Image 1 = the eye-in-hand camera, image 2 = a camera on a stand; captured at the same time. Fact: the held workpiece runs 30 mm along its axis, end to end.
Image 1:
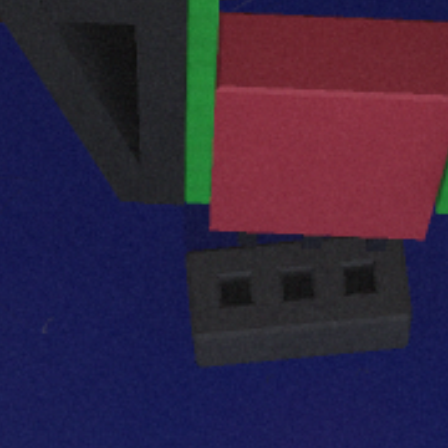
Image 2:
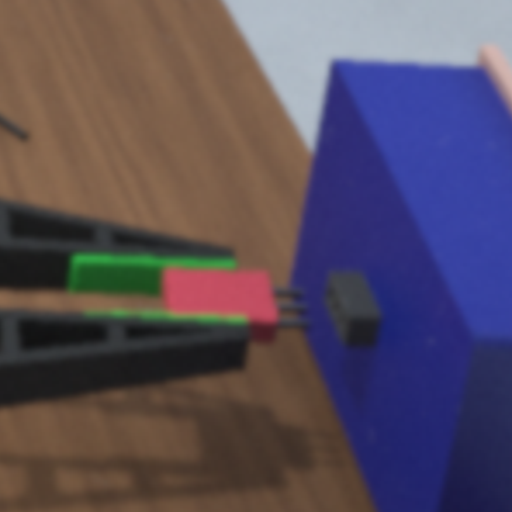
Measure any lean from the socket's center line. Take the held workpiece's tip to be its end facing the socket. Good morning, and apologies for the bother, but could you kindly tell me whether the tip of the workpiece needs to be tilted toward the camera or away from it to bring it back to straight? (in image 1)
Away
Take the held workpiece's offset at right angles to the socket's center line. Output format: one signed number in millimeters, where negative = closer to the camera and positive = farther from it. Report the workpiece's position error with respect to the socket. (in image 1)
1.4
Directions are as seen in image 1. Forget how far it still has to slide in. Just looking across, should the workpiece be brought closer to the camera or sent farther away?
closer
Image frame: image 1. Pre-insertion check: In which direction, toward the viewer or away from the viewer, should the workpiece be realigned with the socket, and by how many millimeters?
Toward the viewer, 1.4 mm
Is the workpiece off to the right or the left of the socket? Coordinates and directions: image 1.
It's off to the right.
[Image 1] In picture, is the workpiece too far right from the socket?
Yes
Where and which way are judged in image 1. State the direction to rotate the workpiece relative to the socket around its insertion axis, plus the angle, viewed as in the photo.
counterclockwise, 7°
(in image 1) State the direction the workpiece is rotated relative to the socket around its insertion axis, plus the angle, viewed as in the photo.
clockwise, 7°
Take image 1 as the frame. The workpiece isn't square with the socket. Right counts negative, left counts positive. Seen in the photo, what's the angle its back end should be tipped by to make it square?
3°
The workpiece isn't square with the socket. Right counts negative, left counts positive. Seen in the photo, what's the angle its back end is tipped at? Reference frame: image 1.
-3°
